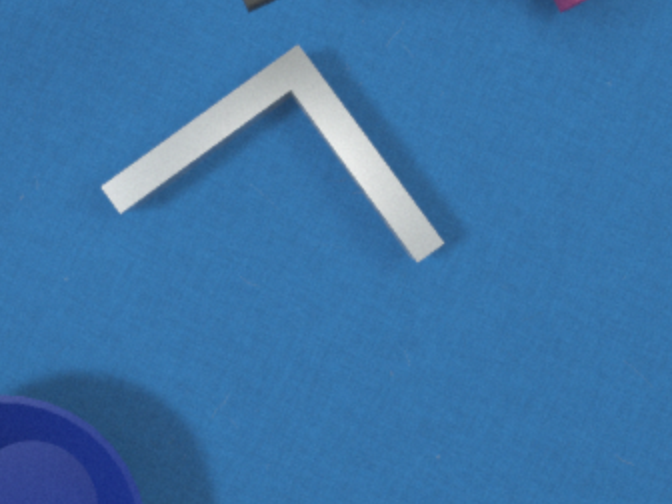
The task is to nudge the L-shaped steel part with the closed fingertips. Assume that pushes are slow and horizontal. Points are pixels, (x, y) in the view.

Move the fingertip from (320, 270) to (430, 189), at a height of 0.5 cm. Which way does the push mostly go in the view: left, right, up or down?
right

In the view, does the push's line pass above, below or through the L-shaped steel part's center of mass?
Below it

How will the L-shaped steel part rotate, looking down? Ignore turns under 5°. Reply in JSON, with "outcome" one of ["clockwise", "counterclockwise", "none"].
{"outcome": "counterclockwise"}
